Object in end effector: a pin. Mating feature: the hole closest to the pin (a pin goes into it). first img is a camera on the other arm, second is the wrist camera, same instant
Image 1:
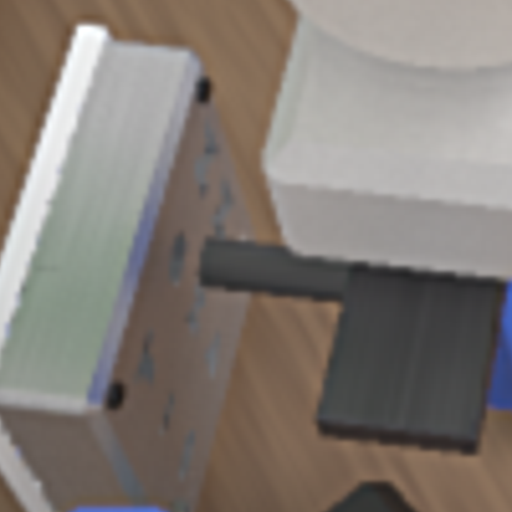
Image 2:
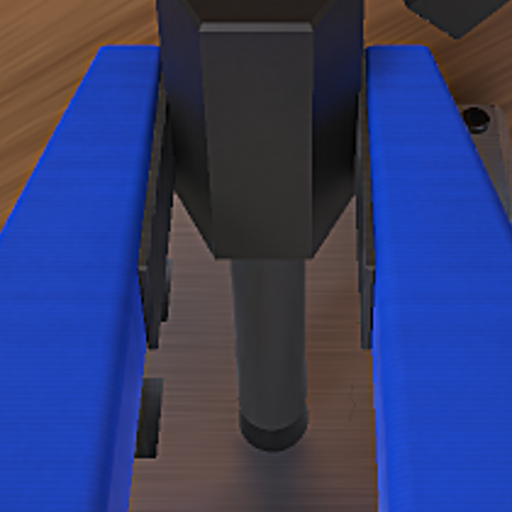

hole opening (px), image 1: (177, 258)
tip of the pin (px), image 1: (205, 262)
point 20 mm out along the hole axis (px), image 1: (295, 272)
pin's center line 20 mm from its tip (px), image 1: (323, 275)
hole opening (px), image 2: (273, 416)
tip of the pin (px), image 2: (272, 396)
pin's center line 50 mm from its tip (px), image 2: (264, 132)
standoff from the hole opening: 5 mm
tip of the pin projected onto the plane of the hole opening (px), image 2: (273, 416)
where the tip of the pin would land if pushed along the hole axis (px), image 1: (177, 258)
